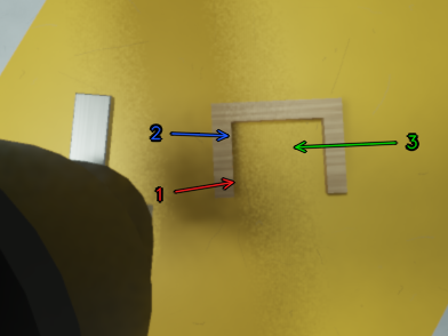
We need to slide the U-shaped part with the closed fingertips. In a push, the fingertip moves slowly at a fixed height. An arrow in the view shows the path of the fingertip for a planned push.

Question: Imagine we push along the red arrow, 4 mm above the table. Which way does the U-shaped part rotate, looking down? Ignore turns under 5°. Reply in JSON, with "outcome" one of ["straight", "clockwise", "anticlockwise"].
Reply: {"outcome": "anticlockwise"}
